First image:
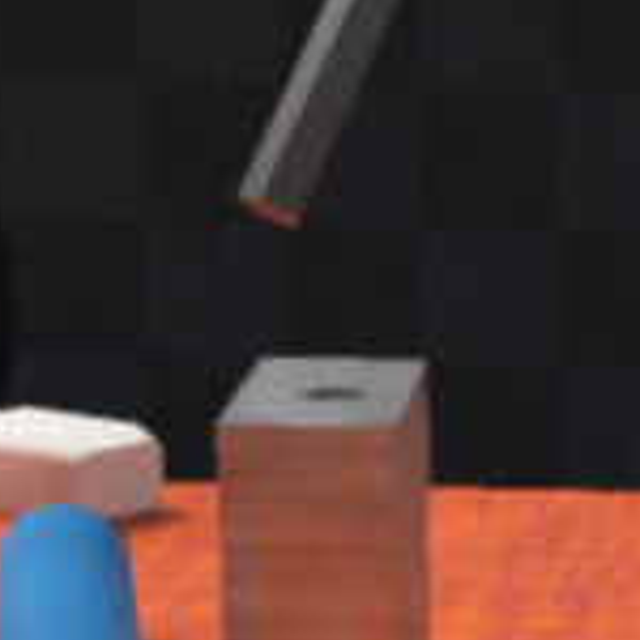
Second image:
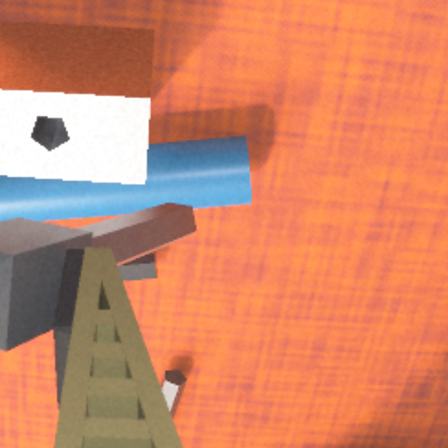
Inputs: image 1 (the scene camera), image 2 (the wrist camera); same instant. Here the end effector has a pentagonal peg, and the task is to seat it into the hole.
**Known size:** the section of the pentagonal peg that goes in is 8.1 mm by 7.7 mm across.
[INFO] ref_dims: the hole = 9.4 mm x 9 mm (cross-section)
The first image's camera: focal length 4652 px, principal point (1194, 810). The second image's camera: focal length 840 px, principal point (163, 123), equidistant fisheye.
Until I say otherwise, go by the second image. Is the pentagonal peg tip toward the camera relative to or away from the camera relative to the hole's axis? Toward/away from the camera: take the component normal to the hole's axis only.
Away
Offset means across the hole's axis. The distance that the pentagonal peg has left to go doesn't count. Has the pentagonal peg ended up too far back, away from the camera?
Yes
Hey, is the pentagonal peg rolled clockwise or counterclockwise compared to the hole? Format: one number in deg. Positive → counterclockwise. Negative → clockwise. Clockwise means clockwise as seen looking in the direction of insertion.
2
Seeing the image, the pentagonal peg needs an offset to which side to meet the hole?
The left
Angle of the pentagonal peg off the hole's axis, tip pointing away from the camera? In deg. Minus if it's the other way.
22
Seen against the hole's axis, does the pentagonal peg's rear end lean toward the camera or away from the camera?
Toward
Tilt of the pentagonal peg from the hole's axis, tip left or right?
Right
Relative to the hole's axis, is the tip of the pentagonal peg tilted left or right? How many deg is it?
24° right
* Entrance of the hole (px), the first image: (331, 394)
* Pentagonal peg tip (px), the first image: (270, 211)
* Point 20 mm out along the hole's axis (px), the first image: (328, 238)
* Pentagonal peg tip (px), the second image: (178, 221)
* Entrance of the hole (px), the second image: (49, 132)
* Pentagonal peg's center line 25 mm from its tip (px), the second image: (129, 238)
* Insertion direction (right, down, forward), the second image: [0.01, -0.44, 0.90]
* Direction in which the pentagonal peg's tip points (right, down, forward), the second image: [0.36, -0.01, 0.93]
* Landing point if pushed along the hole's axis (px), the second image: (178, 155)
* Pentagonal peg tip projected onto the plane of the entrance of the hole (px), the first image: (275, 436)
